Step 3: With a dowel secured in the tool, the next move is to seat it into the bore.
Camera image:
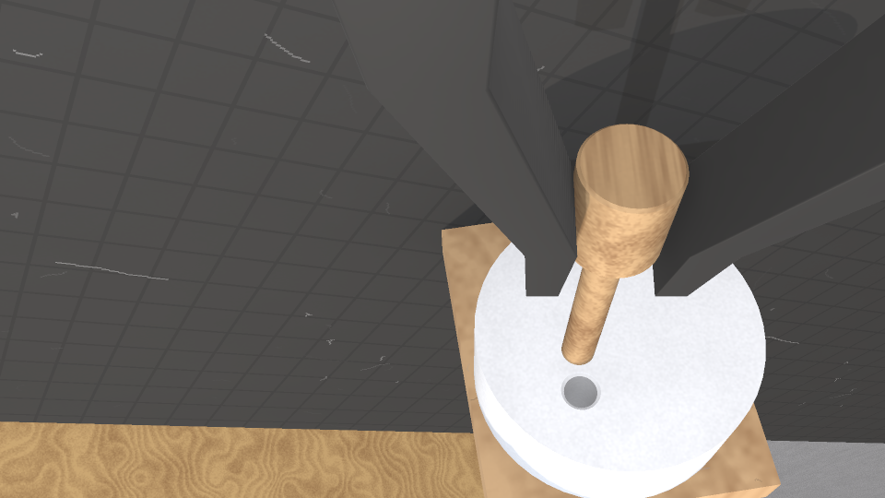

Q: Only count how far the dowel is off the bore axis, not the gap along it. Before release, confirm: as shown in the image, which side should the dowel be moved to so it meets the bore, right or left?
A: Right

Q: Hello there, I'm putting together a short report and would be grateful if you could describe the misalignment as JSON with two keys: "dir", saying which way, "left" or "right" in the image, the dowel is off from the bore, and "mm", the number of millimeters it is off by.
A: {"dir": "left", "mm": 2.9}

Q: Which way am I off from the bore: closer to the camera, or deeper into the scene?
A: Deeper into the scene.

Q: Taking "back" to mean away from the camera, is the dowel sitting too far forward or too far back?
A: too far back

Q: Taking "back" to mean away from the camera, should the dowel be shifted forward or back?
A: forward

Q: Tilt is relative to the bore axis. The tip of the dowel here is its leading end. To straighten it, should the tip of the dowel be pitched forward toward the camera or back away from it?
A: The tip should be pitched back away from the camera.

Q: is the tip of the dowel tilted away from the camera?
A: no
